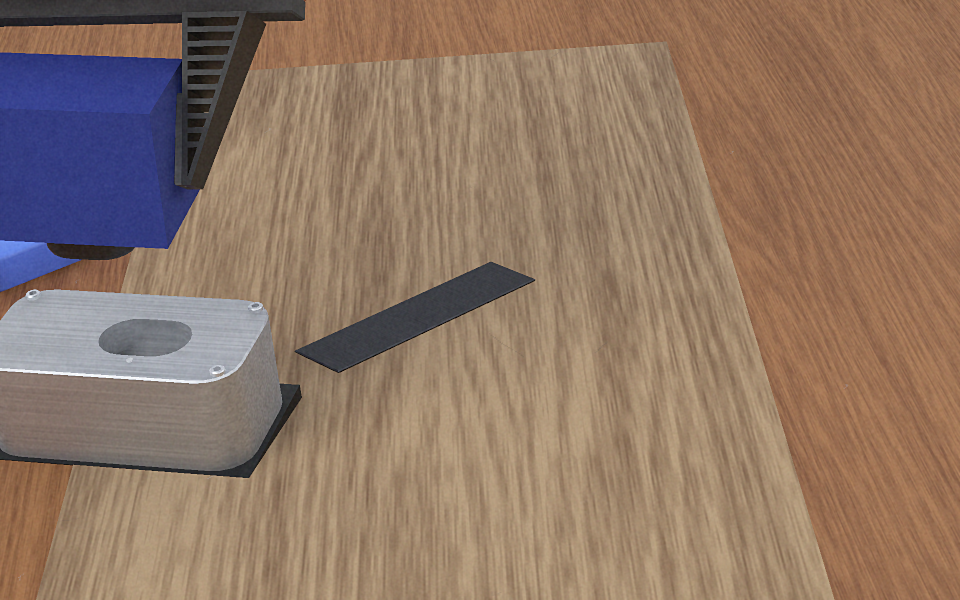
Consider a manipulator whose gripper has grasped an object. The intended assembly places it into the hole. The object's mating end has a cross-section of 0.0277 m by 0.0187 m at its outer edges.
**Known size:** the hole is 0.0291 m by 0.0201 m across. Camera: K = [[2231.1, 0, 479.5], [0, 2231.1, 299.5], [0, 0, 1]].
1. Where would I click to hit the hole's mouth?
(145,337)

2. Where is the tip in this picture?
(93,243)

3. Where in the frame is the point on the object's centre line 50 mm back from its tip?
(69,92)

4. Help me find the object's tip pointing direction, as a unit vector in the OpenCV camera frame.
[0.04, 0.84, 0.54]

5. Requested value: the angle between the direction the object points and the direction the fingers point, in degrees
36°

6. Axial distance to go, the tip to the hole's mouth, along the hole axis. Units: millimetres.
33.9 mm

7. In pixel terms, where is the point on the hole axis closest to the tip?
(126,241)

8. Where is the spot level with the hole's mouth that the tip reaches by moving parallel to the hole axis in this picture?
(113,340)

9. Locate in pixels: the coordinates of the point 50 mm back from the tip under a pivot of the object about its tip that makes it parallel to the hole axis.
(62,92)

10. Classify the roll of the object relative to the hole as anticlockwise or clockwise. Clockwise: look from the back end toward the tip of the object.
Anticlockwise

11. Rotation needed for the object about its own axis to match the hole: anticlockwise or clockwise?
Clockwise

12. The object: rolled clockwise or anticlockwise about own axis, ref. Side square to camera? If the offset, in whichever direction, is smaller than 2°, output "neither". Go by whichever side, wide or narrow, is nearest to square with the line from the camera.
Clockwise

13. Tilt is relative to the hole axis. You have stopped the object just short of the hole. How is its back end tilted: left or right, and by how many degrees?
Right, 2°

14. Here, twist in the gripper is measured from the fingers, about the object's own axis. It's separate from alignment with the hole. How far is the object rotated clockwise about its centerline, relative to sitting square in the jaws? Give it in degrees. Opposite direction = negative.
0
